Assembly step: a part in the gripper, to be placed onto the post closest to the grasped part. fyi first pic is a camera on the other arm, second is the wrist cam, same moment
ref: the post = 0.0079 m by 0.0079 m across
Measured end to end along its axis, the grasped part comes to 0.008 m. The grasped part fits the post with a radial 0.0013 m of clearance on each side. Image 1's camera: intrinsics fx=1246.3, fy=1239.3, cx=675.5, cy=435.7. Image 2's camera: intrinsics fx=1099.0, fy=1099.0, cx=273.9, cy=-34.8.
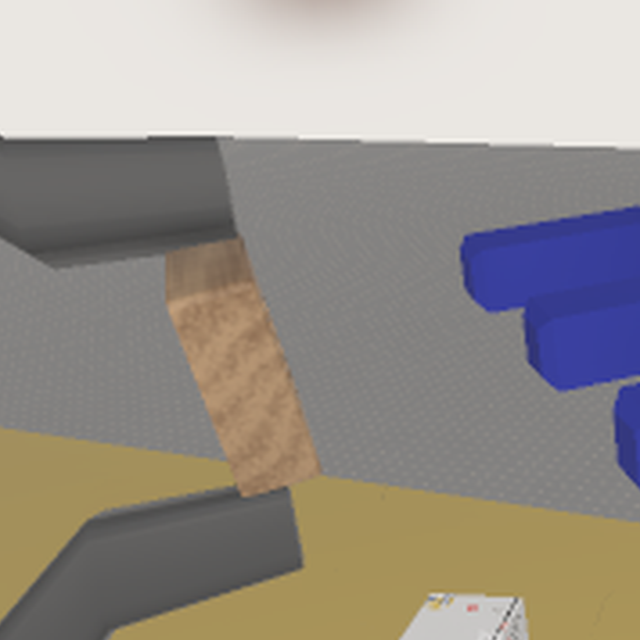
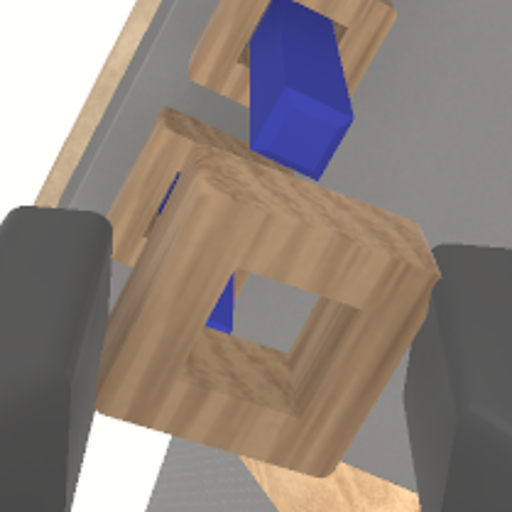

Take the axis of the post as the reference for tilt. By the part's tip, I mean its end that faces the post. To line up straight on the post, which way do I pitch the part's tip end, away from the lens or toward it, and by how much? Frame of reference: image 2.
Away from the lens, 5°
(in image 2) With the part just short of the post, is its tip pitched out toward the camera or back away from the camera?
Out toward the camera
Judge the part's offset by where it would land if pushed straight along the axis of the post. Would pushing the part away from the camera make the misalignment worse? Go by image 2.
Yes
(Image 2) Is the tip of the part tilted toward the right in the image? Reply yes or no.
no
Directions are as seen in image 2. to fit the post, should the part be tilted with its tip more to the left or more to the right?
right
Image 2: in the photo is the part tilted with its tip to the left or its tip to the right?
left
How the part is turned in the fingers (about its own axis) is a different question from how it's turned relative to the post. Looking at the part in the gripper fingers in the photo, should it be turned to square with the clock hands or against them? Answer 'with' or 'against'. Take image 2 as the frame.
against
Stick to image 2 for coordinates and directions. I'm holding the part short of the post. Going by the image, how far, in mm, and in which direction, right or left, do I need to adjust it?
4.8 mm, right
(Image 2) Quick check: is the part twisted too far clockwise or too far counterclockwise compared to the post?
counterclockwise
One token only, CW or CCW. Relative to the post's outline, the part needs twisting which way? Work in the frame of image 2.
CW
